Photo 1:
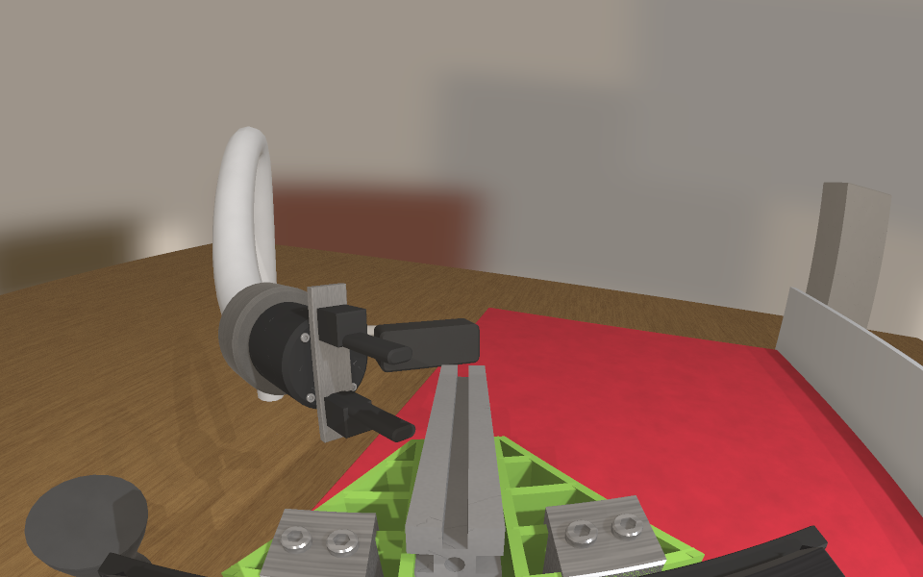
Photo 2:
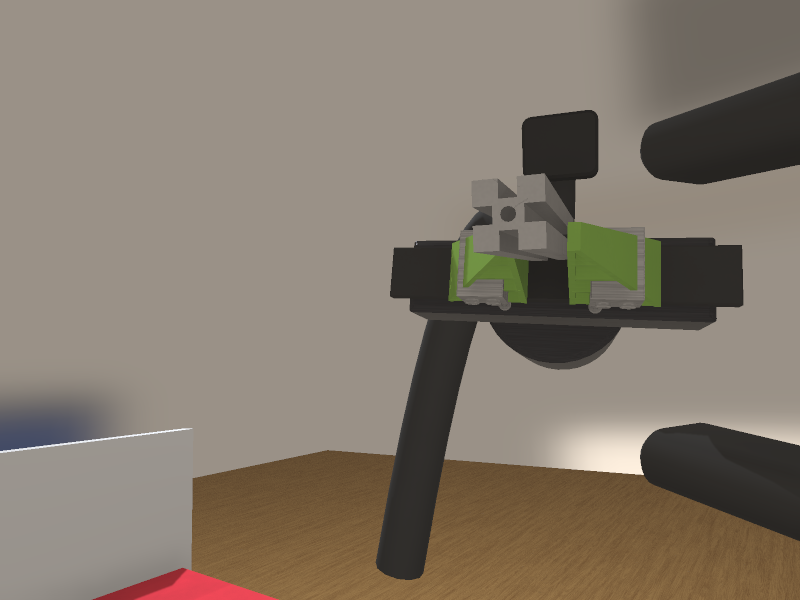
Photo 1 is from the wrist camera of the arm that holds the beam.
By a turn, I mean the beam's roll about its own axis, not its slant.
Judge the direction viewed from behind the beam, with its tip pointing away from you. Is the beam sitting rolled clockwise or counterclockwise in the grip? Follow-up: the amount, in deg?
Clockwise, 2.6 deg
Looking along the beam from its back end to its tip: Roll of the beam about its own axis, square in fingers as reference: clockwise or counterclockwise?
Clockwise
